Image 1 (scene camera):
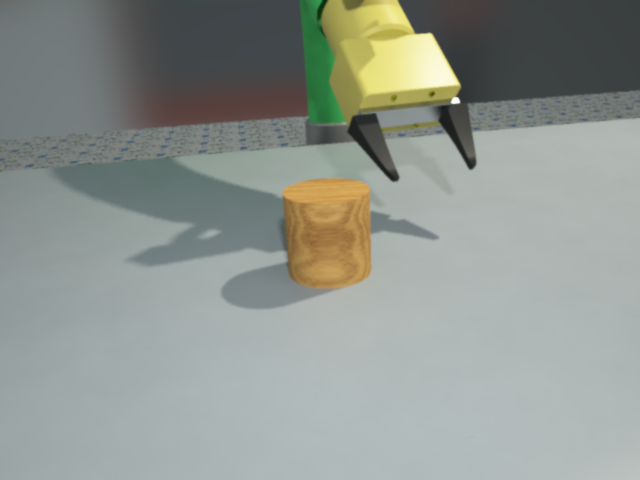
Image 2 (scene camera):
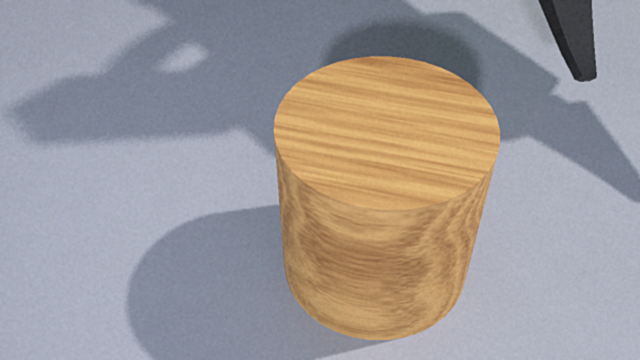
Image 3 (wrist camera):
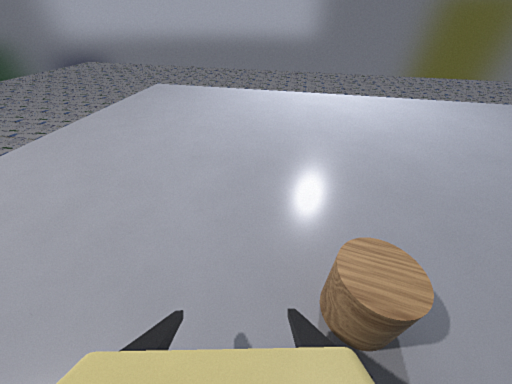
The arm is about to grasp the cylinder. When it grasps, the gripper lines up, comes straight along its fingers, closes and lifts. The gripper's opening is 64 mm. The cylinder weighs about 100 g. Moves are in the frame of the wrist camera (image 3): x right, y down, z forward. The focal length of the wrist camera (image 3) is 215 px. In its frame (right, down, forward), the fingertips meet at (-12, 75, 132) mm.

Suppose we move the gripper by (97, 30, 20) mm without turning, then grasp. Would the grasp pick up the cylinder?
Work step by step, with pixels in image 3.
Open fingertips: (330, 340) and (420, 338)
Their height above the table: 18 mm
Way in: clear.
The fingers overlap it by 5 mm from their tips.
They only catch its edge, so the first finger pushes it aside.
Answer: No

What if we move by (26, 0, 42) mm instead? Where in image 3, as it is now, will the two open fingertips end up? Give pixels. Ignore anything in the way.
(232, 284) and (311, 283)

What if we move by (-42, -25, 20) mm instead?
(134, 262) and (224, 261)
